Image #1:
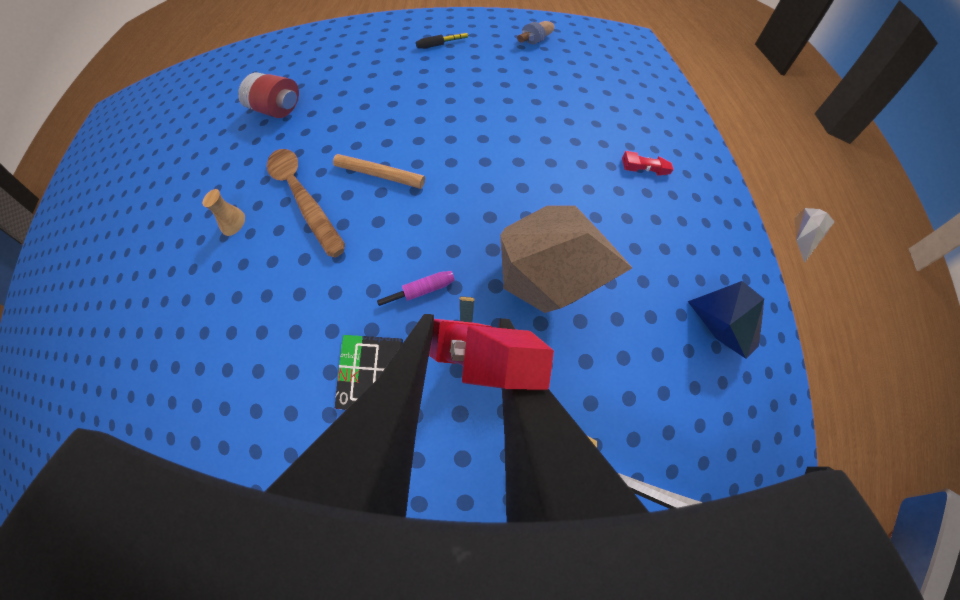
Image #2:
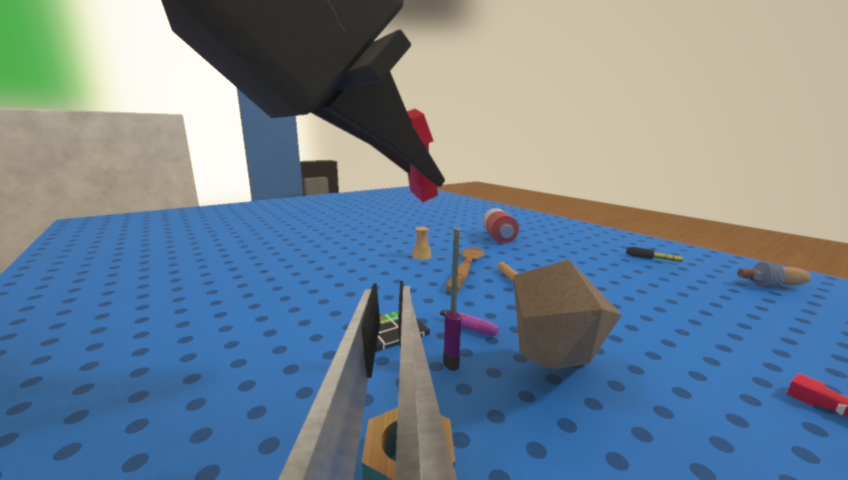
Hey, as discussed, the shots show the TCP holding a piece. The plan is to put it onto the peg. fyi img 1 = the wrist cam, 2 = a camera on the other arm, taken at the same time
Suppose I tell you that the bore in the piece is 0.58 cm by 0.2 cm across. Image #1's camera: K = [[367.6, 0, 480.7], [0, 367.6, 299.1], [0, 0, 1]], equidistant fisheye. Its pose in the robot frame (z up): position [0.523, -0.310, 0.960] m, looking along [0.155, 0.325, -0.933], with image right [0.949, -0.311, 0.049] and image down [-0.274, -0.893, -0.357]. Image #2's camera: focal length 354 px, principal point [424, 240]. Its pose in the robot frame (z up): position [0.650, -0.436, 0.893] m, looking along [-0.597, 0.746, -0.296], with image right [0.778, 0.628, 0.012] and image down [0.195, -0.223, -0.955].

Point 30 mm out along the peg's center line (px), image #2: [458, 177]
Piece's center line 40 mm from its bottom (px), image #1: [514, 363]
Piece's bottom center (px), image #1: [452, 338]

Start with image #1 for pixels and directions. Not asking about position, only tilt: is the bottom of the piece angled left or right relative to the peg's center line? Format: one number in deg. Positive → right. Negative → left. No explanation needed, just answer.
-17.3

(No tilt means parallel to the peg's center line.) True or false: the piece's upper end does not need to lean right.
true

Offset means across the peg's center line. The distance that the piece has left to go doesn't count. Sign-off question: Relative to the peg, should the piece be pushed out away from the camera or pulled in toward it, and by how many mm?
Out away from the camera, 21 mm

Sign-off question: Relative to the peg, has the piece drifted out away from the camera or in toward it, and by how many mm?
In toward the camera, 21 mm

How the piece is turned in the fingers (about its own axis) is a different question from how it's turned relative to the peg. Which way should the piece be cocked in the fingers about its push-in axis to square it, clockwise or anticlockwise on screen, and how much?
anticlockwise, 3.2°

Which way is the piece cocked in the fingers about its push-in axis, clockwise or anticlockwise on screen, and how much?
clockwise, 3.2°
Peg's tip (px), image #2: [456, 228]
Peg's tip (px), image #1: [467, 298]

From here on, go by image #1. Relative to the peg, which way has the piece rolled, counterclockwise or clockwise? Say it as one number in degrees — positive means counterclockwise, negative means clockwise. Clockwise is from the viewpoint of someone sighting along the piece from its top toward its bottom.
2.9
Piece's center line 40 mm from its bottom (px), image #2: [414, 125]
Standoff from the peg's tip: 22 mm
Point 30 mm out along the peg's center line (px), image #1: [468, 259]
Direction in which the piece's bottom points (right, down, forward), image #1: [-0.35, -0.01, 0.94]
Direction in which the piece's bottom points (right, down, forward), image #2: [0.11, 0.72, 0.69]
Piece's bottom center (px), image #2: [424, 193]
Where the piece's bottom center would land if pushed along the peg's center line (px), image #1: [454, 355]

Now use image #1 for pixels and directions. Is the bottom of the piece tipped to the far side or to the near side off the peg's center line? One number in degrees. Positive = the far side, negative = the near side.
21.6

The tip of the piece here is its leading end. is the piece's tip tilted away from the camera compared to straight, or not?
yes
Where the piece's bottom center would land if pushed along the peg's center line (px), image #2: [423, 231]

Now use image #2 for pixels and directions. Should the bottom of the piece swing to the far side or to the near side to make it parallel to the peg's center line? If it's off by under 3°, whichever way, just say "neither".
Near side
